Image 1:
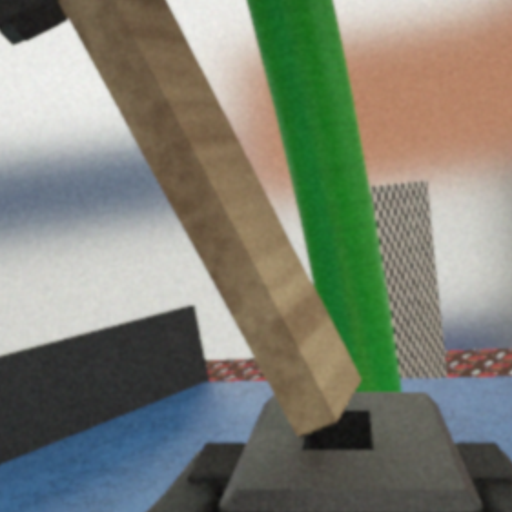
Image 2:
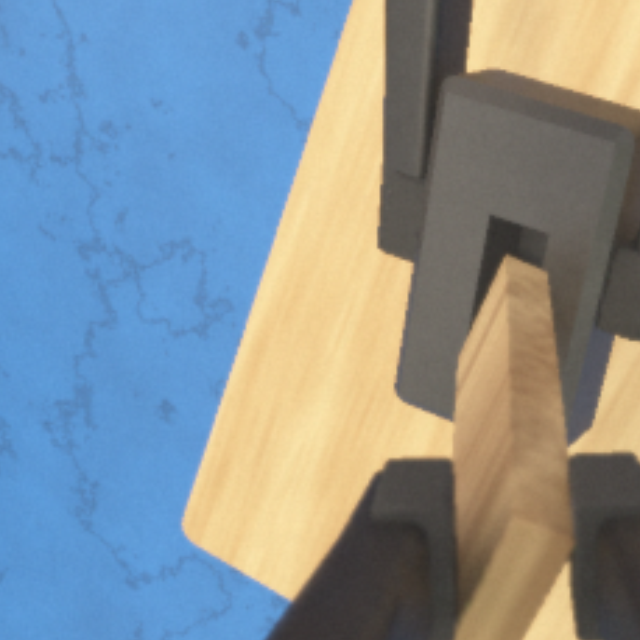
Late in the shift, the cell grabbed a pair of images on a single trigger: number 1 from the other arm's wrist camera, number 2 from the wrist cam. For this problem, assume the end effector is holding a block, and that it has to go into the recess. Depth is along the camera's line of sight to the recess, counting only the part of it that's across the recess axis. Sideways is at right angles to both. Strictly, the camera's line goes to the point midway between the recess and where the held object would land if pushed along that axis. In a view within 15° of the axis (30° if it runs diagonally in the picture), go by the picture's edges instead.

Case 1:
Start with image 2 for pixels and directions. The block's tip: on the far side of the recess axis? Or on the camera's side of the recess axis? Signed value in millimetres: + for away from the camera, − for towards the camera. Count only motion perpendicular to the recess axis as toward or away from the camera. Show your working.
Image 2: tip at (501, 314), recess at (506, 290)
Image 1: tip at (332, 408), recess at (338, 428)
Let g be the gap along the axis, d the offset away from image 2's camera, and s the offset downward in image 2
s ≈ 3.1 mm
In image 2 it looks 2.5 mm out along the axis: 0.5 g + 0.87 d - 0.01 s = 2.5
In image 1 it looks 3.5 mm out along the axis: 0.96 g + 0.19 d + 0.2 s = 3.5
Solving: g = 2.7 mm, d = 1.3 mm
Answer: +1.3
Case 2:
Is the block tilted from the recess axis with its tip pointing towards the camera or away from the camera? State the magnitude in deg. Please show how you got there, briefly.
Tip at (501, 314)
50 mm back along its center line: (504, 457)
If it were straight, that would be at (334, 414)
The difference has a component of 99.9 px towards the camera
At about 6.17 px/mm, that's 99.9 / 6.17 = 16.2 mm
Its back end leans asin(16.2 / 50) = 19° that way, so its tip points away from the camera
Answer: away, 19 deg
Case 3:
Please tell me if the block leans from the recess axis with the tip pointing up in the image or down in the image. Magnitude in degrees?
up, 18 deg
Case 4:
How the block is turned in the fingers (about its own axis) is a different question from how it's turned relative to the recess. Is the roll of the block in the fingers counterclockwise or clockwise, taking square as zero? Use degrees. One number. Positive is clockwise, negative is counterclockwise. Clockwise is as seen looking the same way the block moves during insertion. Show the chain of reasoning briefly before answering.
Across its tip, its midline runs from (481, 306) to (521, 323)
Square in the fingers, that would run from (479, 315) to (523, 314)
So it's rolled about 26° clockwise
Answer: +26
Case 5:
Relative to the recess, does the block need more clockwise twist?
No.
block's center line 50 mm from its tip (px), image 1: (181, 123)
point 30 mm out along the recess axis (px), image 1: (338, 241)
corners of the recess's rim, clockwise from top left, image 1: (309, 410), (370, 410), (373, 449), (301, 449)
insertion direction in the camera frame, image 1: [0.01, 0.95, 0.30]
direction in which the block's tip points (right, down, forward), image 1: [0.46, 0.85, 0.26]
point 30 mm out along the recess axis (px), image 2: (416, 341)
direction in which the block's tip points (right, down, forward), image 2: [-0.01, -0.49, 0.87]
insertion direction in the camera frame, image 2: [0.44, -0.37, 0.82]
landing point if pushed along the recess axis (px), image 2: (508, 310)
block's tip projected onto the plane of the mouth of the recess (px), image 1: (332, 423)
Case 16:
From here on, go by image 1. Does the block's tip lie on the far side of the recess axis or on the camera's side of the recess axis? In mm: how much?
far side, 3.2 mm
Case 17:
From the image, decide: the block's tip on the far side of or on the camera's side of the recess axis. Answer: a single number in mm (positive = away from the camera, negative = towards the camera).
+3.2
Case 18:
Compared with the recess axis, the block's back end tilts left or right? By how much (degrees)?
left, 27 deg
